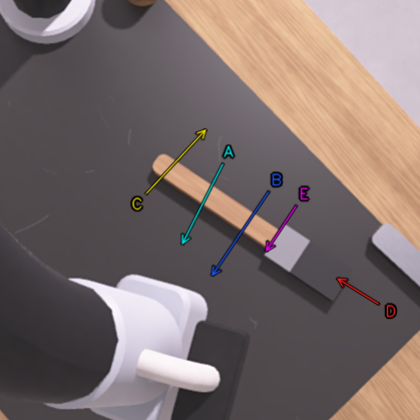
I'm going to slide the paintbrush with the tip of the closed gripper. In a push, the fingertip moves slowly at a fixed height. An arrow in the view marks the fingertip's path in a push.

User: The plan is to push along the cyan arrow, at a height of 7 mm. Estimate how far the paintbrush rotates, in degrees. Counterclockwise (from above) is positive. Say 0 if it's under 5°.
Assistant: 34
